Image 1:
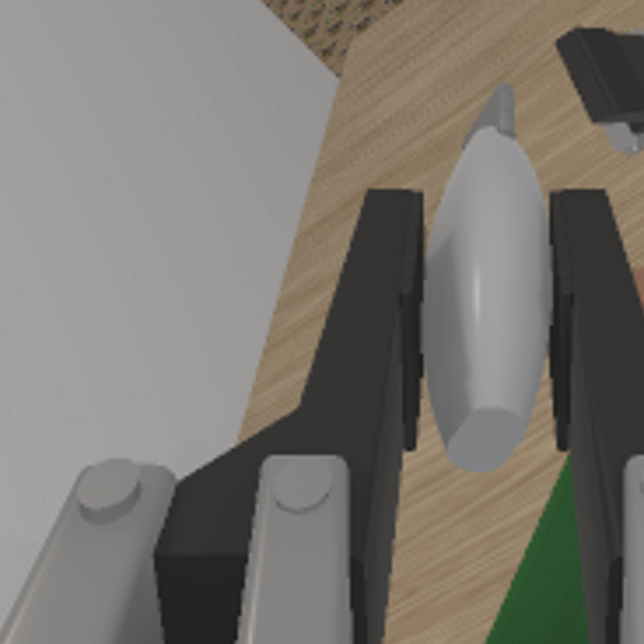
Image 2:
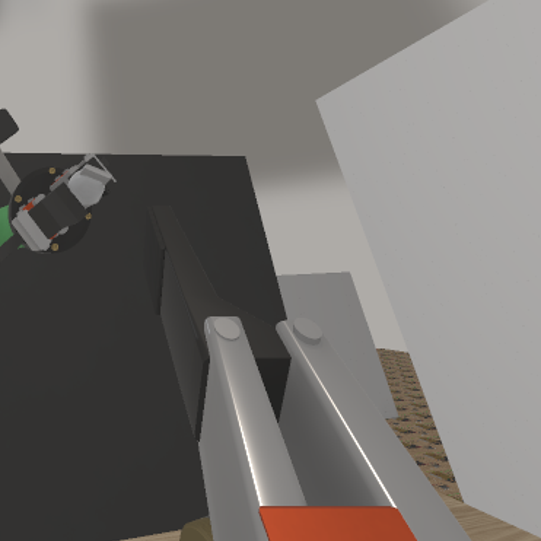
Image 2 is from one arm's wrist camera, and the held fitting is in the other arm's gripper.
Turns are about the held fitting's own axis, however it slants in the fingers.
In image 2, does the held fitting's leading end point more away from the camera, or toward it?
Toward
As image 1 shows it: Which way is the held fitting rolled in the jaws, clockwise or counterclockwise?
Clockwise
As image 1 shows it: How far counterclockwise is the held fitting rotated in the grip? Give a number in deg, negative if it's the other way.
-28
